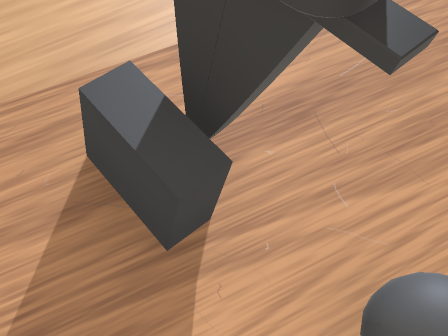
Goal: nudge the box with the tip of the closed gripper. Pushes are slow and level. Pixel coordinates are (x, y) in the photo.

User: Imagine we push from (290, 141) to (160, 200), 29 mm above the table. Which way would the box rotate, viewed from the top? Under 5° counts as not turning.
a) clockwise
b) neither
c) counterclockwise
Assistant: a
